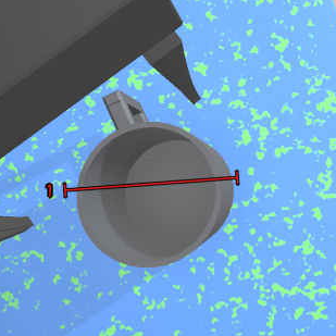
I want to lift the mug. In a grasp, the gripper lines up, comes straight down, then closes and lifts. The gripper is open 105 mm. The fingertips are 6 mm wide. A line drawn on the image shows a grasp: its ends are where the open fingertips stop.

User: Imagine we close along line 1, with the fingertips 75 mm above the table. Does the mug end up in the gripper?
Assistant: Yes.
